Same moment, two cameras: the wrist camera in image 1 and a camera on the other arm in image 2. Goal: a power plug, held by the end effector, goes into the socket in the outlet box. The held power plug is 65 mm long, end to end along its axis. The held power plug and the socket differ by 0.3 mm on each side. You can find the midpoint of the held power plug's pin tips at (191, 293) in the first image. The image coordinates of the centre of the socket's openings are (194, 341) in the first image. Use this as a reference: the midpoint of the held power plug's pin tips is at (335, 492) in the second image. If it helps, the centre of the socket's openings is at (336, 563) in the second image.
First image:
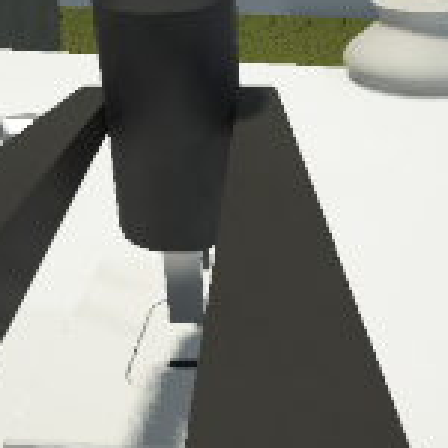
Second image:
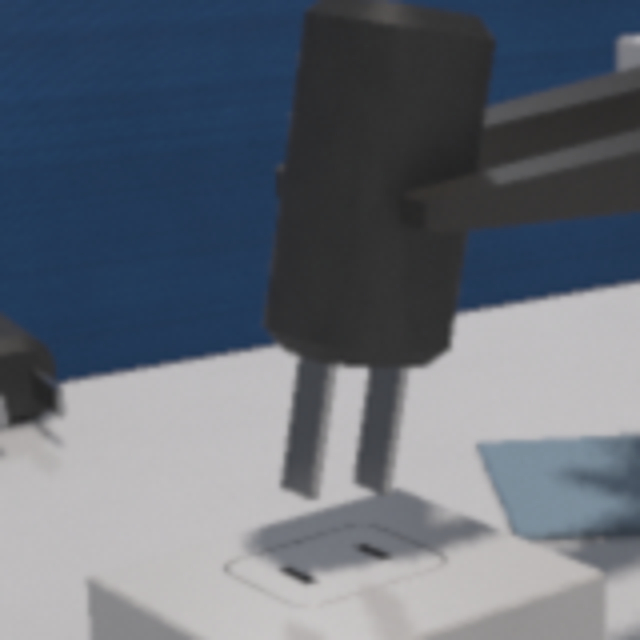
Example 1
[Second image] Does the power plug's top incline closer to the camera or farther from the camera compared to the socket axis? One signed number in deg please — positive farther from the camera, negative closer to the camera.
+7

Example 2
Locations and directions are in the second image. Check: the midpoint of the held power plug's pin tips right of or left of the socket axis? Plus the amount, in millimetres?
0 mm
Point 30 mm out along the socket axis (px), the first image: (190, 194)
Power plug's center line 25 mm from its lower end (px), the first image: (182, 183)
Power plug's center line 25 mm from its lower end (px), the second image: (361, 308)
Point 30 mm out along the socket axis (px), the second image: (329, 349)
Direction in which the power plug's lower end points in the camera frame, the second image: [-0.15, 0.98, 0.15]
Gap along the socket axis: 10 mm
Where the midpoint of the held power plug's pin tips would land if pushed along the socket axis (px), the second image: (338, 563)
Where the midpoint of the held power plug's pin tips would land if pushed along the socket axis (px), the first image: (193, 341)

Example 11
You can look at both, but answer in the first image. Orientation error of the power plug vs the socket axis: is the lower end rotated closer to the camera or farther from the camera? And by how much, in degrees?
11° farther

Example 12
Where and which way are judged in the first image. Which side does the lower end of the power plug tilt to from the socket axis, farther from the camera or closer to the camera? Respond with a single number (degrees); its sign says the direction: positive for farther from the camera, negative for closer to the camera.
+11
